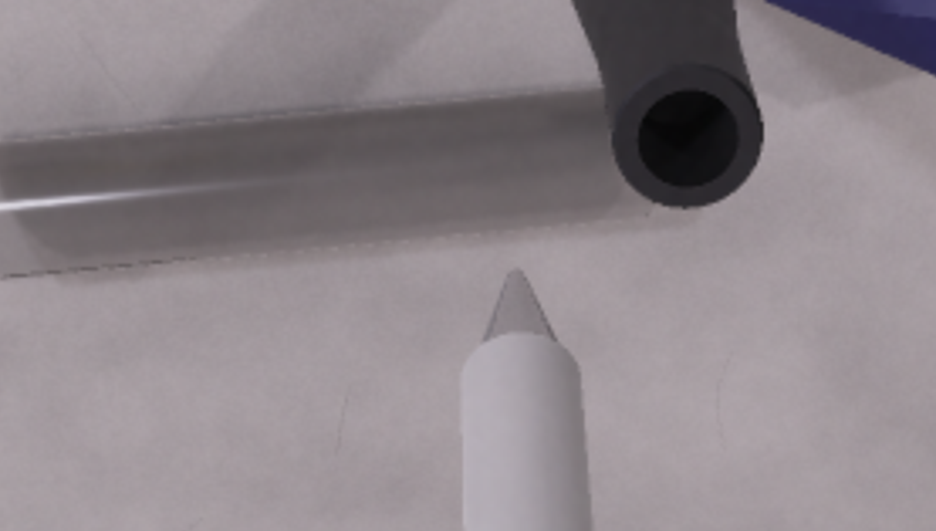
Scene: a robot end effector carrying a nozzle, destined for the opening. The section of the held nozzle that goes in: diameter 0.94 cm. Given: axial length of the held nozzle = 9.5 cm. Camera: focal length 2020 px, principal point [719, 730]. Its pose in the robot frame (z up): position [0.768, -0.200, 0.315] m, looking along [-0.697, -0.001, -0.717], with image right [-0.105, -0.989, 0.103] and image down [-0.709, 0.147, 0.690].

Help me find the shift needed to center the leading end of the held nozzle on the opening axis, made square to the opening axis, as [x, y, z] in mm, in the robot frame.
[10.5, -18.9, -1.0]
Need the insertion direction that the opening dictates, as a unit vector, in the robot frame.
[-0.07, 0.01, -1.00]
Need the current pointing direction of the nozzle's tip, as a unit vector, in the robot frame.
[0.08, -0.02, -1.00]
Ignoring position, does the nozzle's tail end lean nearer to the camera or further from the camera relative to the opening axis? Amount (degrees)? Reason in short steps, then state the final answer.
If it were straight, the nozzle would be seen about 27° from end-on
It's seen about 36° from end-on
Its tail end leans 36 - 27 = 9° further from the camera, so its tip points nearer to the camera
Answer: further, 9°
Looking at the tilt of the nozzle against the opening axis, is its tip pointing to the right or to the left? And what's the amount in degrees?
right, 1°
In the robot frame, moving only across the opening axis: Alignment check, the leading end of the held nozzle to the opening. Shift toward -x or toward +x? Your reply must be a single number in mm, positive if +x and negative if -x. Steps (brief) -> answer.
Move to the right ≈ 18.7 mm, along [-0.02, -1.00, -0.01]
Move further from the camera ≈ -10.9 mm, along [-1.00, 0.02, 0.07]
x: 18.7 × -0.02 + -10.9 × -1.0 = 10.5 mm
Answer: 10.5
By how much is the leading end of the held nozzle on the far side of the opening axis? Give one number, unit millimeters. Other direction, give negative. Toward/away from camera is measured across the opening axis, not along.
10.9
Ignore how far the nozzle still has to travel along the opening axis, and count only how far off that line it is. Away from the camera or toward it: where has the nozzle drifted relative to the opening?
Away from it
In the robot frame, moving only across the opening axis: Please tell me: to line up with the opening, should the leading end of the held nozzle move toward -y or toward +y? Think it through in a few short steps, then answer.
Move to the right ≈ 18.7 mm, along [-0.02, -1.00, -0.01]
Move further from the camera ≈ -10.9 mm, along [-1.00, 0.02, 0.07]
y: 18.7 × -1.0 + -10.9 × 0.02 = -18.9 mm
Answer: -y
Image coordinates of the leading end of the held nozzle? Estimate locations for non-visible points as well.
[516, 277]
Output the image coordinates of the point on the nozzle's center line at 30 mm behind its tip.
[526, 477]
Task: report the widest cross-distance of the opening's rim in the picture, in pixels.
102 px
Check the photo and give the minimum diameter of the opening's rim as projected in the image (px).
96 px
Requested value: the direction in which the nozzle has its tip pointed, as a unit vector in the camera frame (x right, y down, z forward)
[-0.10, -0.75, 0.66]
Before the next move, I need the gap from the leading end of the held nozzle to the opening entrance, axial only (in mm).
2.1 mm
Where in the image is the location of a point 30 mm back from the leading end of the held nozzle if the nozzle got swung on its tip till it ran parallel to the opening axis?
[526, 435]
